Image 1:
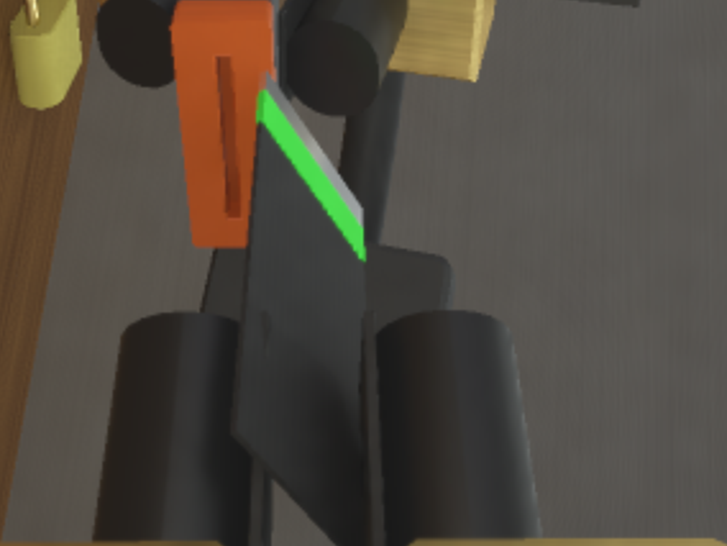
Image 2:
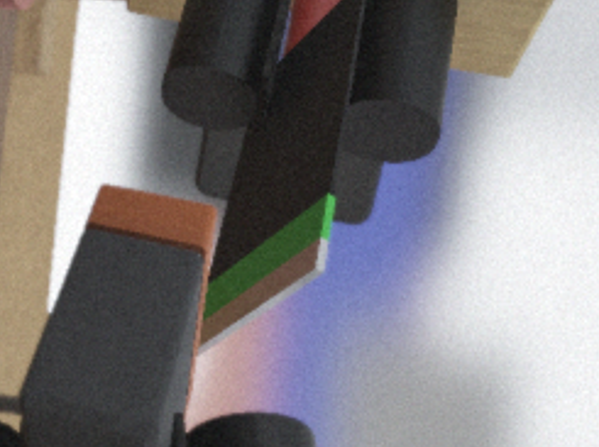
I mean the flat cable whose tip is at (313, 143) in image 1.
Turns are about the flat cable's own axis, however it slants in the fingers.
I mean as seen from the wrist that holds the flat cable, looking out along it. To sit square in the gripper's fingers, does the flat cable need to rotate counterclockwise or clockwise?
Clockwise

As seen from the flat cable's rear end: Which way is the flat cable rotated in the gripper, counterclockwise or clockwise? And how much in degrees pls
Counterclockwise, 29°
